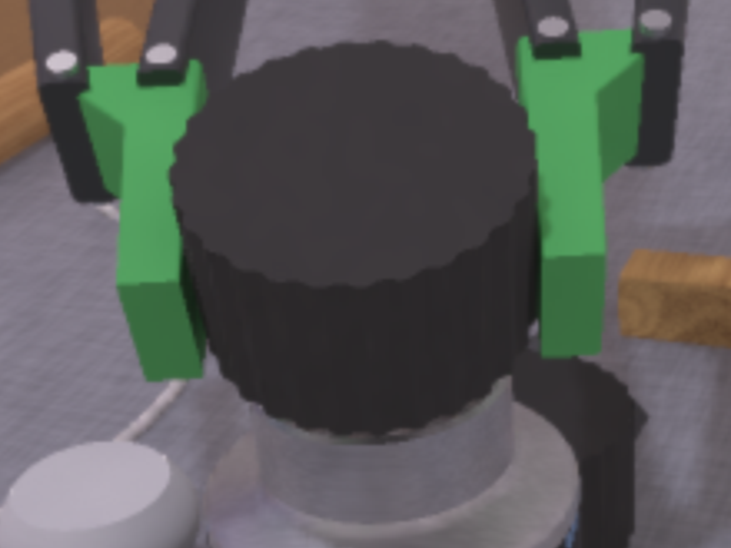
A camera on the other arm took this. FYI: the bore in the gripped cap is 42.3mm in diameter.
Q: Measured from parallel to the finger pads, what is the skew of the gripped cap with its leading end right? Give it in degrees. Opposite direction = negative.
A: 0
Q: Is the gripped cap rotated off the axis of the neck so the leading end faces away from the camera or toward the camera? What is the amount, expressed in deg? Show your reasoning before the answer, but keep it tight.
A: If it were straight, the gripped cap would be seen about 63° from end-on
It's seen about 44° from end-on
Its tail end leans 63 - 44 = 19° toward the camera, so its leading end points away from the camera
So: 19° away
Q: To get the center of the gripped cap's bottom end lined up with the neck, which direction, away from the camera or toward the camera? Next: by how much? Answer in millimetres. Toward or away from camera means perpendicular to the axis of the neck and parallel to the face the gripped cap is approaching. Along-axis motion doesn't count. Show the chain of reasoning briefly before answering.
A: Leading end at x=370, y=307, neck at x=378, y=369
Gap along the axis ≈ 12.9 mm
Pushed straight on, it lands at x=378, y=384
Its miss has a component of 14.6 px toward the camera
Scale that way ≈ 3.25 px/mm
Offset = 14.6 / 3.25 = 4.5 mm
So: 4.5 mm away
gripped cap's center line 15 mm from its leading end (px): x=361, y=231
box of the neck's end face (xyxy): [252, 311, 505, 437]
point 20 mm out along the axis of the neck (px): x=365, y=249
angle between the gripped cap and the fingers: 90°
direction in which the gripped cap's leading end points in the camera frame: [0.07, 0.60, 0.80]
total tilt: 19°
